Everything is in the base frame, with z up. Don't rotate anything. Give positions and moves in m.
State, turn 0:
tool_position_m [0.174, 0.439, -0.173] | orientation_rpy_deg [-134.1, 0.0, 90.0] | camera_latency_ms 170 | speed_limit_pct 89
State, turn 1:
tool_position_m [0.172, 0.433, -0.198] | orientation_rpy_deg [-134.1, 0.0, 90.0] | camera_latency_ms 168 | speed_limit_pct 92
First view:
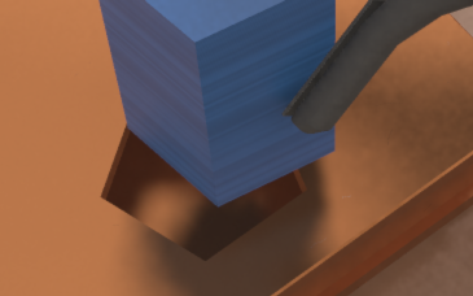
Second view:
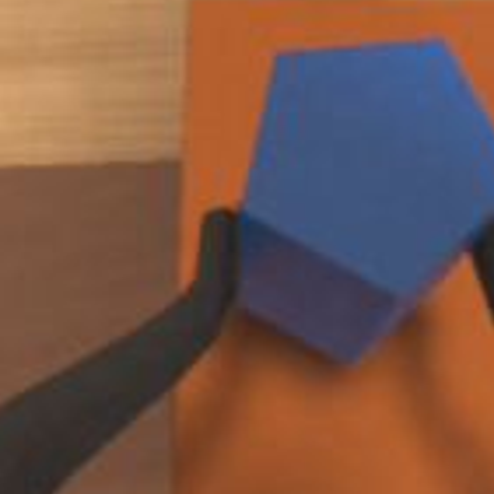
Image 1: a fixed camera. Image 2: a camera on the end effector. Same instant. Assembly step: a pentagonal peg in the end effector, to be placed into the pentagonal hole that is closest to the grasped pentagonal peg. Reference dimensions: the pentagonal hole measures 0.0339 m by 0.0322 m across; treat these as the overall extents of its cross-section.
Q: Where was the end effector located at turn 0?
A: [0.174, 0.439, -0.173]

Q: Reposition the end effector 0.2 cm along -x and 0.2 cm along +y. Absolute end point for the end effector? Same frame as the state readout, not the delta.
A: [0.170, 0.435, -0.198]
